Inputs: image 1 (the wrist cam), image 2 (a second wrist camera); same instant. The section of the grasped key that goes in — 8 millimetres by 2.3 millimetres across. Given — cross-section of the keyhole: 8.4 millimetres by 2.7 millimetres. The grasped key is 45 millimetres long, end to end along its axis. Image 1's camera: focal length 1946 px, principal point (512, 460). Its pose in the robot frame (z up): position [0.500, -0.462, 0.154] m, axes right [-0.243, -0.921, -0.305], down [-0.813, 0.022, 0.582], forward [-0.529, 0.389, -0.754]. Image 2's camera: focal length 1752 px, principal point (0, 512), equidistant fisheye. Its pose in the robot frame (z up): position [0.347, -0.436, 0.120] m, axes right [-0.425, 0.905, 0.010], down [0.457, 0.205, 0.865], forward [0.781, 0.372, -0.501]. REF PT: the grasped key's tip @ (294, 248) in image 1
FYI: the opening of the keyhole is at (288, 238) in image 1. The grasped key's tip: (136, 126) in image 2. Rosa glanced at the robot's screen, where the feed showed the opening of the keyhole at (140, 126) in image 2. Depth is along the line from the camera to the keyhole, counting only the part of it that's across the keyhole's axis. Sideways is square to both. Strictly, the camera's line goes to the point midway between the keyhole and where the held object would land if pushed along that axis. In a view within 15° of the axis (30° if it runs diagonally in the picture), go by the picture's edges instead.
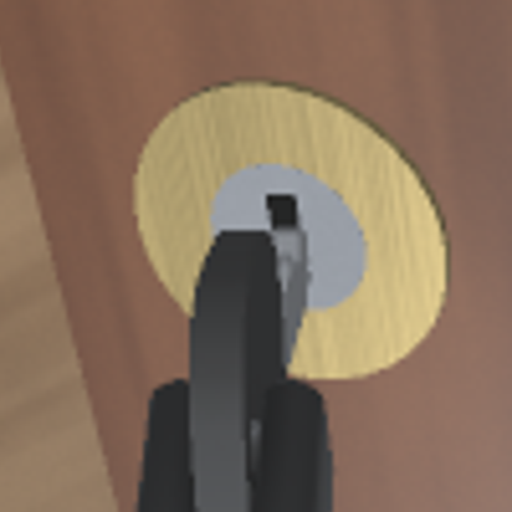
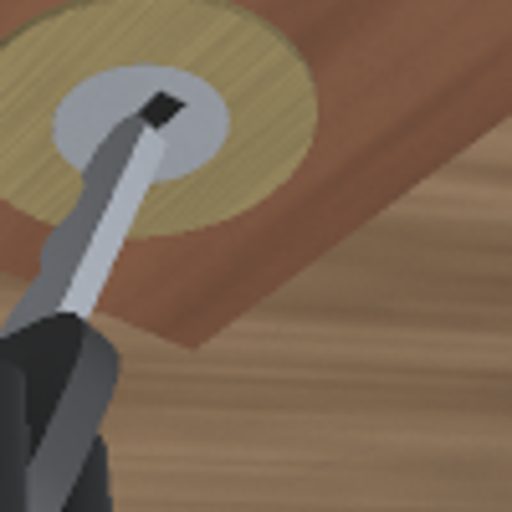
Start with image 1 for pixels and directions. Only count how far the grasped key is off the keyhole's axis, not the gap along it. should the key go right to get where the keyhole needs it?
no
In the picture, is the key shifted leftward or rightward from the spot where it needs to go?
It's shifted rightward.
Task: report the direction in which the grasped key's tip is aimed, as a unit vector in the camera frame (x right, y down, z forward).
[0.00, -0.42, 0.91]
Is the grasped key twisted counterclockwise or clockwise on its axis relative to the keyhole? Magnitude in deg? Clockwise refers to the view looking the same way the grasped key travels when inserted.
3° clockwise
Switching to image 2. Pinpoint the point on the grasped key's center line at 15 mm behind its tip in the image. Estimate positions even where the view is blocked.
(71, 264)
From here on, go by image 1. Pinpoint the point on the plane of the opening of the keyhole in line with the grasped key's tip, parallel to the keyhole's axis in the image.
(297, 243)
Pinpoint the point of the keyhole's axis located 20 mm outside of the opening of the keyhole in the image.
(184, 370)
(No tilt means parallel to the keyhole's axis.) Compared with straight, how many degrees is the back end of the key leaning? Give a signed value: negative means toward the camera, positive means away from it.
-21°
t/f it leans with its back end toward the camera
true
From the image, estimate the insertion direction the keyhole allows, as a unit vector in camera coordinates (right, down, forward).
[0.30, -0.58, 0.75]
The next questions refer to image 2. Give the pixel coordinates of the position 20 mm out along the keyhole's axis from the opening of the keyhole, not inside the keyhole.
(156, 331)
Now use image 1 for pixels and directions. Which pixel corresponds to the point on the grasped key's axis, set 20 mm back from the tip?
(266, 334)
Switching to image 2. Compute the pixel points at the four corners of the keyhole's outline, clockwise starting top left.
(94, 149), (160, 89), (188, 103), (121, 161)
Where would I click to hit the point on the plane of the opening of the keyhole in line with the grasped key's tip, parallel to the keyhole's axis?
(135, 119)
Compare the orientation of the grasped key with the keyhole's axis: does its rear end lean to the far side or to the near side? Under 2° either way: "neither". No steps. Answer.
Near side
